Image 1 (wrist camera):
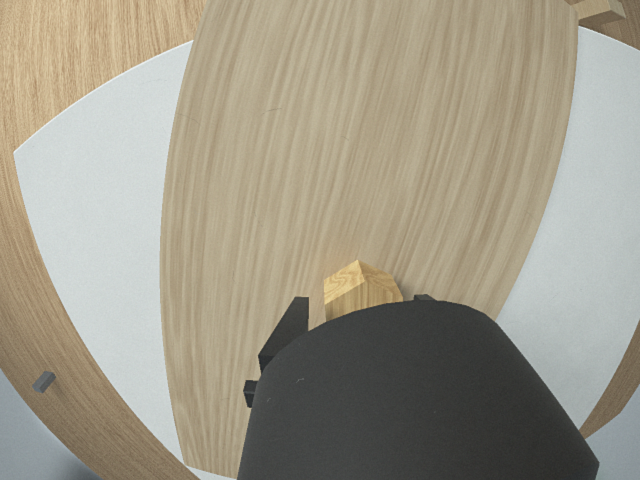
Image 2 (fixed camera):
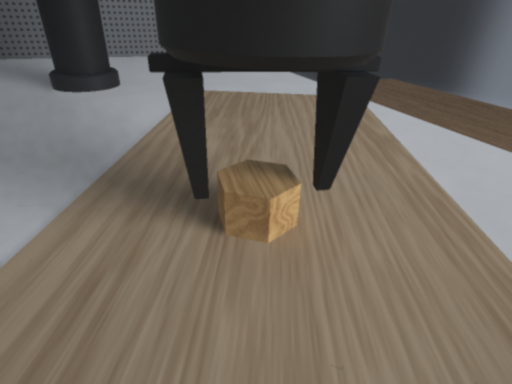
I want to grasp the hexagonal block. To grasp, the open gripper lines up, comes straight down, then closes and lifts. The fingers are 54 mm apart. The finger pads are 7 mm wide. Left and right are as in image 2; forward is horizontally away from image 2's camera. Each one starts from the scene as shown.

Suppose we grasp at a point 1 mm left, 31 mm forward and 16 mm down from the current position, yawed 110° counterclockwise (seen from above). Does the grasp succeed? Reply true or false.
false

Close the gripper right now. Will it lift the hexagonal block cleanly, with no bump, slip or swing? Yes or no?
Yes

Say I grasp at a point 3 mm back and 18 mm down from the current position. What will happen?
It's held firmly, and lifts cleanly.

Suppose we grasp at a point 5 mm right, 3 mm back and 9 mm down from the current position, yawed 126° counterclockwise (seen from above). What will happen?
A finger hits the hexagonal block on the way in.

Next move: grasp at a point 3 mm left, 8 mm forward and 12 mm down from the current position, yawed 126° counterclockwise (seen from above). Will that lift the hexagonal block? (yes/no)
yes

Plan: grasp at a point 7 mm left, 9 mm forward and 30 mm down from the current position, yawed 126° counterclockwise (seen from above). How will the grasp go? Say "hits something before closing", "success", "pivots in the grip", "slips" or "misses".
hits something before closing

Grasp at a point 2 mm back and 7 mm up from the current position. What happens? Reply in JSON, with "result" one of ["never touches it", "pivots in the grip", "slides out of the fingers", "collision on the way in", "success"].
{"result": "never touches it"}

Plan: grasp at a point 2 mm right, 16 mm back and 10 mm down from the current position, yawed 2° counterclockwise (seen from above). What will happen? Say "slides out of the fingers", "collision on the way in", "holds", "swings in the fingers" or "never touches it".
slides out of the fingers

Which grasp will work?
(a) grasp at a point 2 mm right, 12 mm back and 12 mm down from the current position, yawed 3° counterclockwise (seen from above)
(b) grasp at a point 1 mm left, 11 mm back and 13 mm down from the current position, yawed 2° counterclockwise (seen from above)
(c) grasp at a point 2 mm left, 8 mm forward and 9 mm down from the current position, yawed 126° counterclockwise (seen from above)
(c)

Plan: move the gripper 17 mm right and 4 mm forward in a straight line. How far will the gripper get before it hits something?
About 7 mm

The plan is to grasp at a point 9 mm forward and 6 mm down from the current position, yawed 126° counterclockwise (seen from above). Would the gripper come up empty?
No.

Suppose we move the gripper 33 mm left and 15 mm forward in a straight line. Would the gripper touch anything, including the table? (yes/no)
yes
